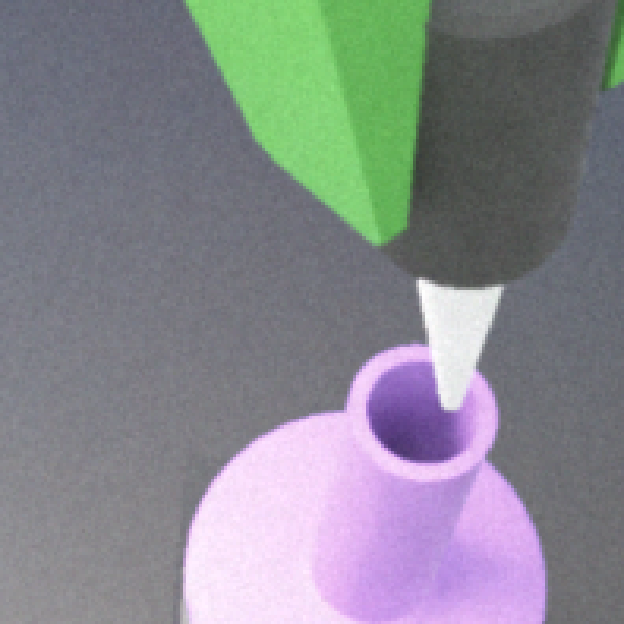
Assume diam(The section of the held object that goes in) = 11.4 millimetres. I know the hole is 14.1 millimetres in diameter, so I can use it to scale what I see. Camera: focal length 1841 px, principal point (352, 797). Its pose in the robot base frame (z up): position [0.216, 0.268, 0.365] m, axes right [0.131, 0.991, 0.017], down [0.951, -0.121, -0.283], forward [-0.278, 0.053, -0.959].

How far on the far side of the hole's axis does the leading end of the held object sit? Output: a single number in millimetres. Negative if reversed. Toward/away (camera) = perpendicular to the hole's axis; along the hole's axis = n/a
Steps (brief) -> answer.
Tip at (452, 400), hole at (423, 412)
Gap along the axis ≈ 15.8 mm
Pushed straight in, it lands at (429, 463)
Its miss has a component of 46.1 px towards the camera
Scale that way ≈ 7.37 px/mm
Offset = 46.1 / 7.37 = 6.3 mm
Answer: -6.3
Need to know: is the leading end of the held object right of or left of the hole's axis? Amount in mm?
2.8 mm right
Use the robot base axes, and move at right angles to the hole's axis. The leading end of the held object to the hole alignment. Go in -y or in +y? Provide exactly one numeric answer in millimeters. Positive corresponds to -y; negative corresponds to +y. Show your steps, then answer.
Move right ≈ -2.8 mm, along [0.43, 0.90, -0.10]
Move away from the camera ≈ 6.2 mm, along [-0.90, 0.43, -0.03]
y: -2.8 × 0.9 + 6.2 × 0.43 = 0.1 mm
Answer: -0.1
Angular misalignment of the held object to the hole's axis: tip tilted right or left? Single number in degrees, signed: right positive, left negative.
6
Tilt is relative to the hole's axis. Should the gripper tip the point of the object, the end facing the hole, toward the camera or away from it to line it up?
Toward the camera
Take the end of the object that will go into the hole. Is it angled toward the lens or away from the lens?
Away from the lens
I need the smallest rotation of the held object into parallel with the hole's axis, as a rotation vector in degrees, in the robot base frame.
[-9, -4, 1]
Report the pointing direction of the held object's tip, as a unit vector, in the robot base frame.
[-0.09, 0.05, -0.99]
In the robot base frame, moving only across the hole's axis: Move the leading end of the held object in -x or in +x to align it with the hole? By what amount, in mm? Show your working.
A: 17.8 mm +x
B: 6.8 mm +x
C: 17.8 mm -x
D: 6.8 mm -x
Move right ≈ -2.8 mm, along [0.43, 0.90, -0.10]
Move away from the camera ≈ 6.2 mm, along [-0.90, 0.43, -0.03]
x: -2.8 × 0.43 + 6.2 × -0.9 = -6.8 mm
Answer: D
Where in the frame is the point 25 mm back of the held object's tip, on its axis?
(459, 300)
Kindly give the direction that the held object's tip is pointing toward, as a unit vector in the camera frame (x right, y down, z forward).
[0.02, 0.19, 0.98]
